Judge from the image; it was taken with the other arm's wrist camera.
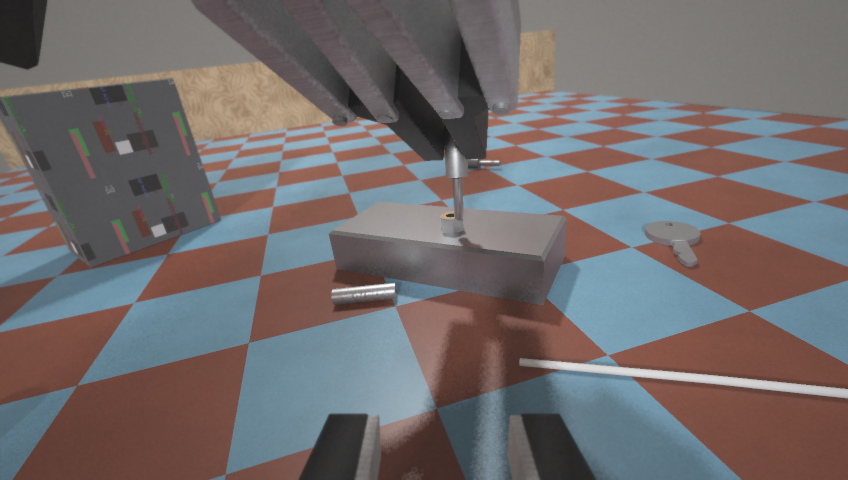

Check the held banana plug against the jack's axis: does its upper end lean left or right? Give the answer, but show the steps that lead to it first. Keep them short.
Tip at (459, 219)
30 mm back along its center line: (455, 145)
If it were straight, that would be at (453, 147)
The difference has a component of 2.2 px right
At about 2.58 px/mm, that's 2.2 / 2.58 = 0.9 mm
Its upper end leans asin(0.9 / 30) = 2° that way, so its tip points left
=> right
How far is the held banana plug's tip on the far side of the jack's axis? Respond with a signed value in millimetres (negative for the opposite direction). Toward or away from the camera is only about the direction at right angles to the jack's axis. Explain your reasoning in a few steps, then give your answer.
Tip at (459, 219), jack at (451, 215)
Gap along the axis ≈ 0.4 mm
Pushed straight in, it lands at (459, 220)
Its miss has a component of 6.0 px closer to the camera
Scale that way ≈ 0.88 px/mm
Offset = 6.0 / 0.88 = 6.8 mm
=> -6.8
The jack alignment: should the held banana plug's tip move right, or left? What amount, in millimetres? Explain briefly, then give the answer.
Tip at (459, 219), jack at (451, 215)
Gap along the axis ≈ 0.4 mm
Pushed straight in, it lands at (459, 220)
Its miss has a component of 7.7 px right
Scale that way ≈ 2.37 px/mm
Offset = 7.7 / 2.37 = 3.2 mm
=> 3.2 mm left
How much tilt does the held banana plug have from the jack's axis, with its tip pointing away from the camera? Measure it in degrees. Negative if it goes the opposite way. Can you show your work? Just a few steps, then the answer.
If it were straight, the held banana plug would be seen about 68° from end-on
It's seen about 77° from end-on
Its upper end leans 77 - 68 = 9° farther from the camera, so its tip points closer to the camera
=> -9
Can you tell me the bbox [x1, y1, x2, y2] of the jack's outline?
[445, 213, 456, 217]
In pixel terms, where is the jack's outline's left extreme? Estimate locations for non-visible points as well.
(445, 215)
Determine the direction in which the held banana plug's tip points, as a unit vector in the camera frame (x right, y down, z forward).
[0.07, 0.96, 0.28]
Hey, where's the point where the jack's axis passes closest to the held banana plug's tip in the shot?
(451, 214)
